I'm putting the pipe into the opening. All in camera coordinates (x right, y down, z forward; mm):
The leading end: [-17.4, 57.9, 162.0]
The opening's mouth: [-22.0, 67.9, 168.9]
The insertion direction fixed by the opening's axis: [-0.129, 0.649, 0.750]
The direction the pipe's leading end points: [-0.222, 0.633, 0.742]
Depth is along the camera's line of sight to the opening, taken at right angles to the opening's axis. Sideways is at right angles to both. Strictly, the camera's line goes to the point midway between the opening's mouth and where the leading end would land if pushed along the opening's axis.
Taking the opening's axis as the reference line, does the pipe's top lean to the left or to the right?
right
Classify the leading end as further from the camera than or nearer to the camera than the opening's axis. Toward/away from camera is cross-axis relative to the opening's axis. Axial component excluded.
further
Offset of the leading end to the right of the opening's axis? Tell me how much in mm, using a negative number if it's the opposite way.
2.9
